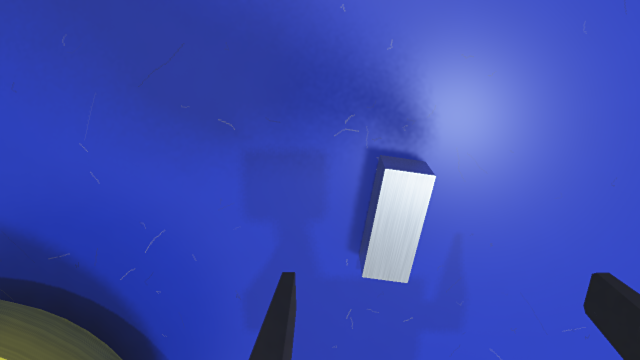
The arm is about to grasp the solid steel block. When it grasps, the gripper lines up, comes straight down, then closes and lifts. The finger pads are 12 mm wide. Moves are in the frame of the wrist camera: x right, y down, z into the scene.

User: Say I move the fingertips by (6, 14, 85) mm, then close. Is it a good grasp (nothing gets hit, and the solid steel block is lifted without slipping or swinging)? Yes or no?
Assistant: Yes

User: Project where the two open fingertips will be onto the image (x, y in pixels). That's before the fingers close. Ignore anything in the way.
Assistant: (318, 269) and (479, 270)

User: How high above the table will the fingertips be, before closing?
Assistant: 11 mm

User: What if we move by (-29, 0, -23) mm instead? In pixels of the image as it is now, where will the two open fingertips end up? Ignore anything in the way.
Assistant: (144, 319) and (515, 321)

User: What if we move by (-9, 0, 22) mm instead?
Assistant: (270, 270) and (510, 270)
